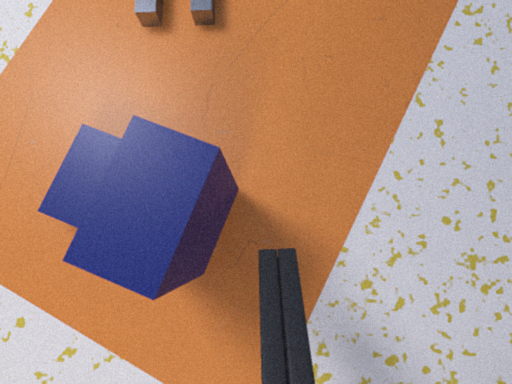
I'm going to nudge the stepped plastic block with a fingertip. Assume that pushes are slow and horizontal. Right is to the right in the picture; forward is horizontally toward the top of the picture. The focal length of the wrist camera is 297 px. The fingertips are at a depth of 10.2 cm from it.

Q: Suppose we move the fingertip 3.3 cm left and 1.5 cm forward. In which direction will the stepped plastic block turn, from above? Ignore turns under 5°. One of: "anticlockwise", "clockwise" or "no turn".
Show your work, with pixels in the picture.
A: The push goes from (277, 266) to (183, 222).
In the picture, it goes mostly left.
The center of mass is at (156, 205). Projected to the push's height, it's at (131, 196).
The push's line passes through the center of mass.
Pushing left, through the center of mass, slides it with almost no turn.
Answer: no turn

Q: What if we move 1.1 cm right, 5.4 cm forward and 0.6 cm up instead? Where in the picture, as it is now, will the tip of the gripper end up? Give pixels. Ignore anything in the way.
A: (307, 110)

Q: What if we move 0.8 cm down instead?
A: (276, 265)

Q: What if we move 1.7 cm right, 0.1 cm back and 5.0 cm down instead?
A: (306, 261)
